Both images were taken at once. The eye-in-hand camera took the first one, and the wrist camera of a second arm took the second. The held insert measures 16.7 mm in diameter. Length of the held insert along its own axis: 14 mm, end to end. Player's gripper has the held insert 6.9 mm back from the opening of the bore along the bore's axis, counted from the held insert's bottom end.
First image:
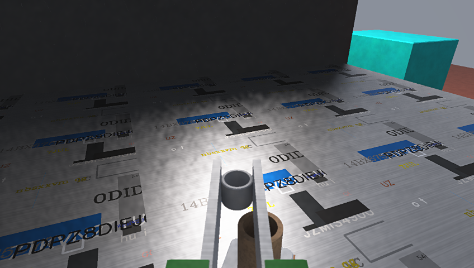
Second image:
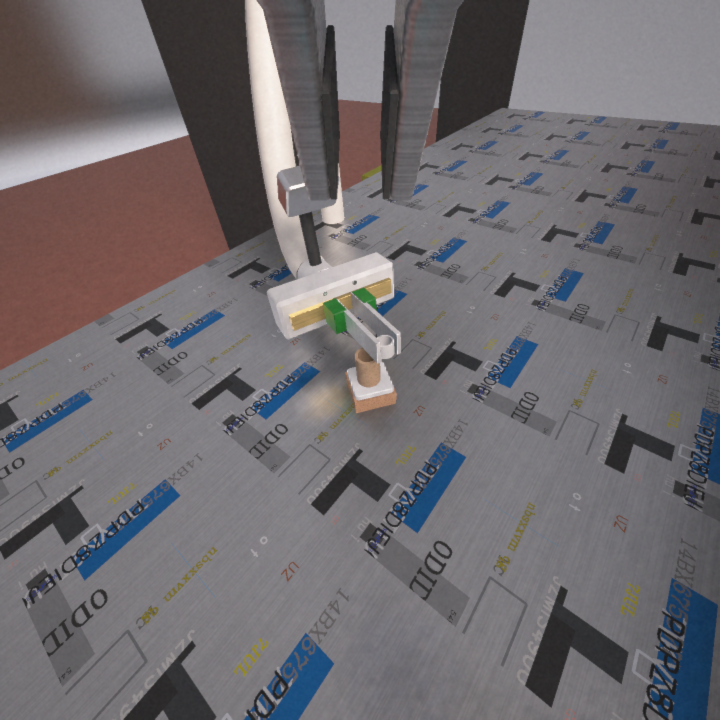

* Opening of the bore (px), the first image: [260, 225]
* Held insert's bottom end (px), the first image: [236, 199]
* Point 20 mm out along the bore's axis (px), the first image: [261, 194]
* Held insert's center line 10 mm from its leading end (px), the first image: [237, 185]
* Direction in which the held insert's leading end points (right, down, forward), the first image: [0.00, 0.87, 0.50]
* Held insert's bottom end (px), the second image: [385, 352]
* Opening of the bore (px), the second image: [367, 355]
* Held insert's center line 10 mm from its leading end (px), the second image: [384, 344]
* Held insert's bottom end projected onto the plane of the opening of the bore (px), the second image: [385, 358]
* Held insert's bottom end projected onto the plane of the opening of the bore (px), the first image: [236, 209]
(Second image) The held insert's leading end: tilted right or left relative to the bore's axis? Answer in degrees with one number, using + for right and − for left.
1.9
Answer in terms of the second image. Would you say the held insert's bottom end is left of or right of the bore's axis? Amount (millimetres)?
16.5 mm right
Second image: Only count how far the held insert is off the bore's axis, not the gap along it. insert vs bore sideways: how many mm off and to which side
16.5 mm, right
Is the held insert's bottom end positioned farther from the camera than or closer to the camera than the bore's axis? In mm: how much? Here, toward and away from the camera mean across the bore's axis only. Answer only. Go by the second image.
4.8 mm closer
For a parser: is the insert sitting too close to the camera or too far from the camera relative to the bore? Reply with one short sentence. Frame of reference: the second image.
It is too close to the camera.
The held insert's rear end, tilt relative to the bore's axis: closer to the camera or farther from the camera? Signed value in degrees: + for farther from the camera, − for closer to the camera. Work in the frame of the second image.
3.0
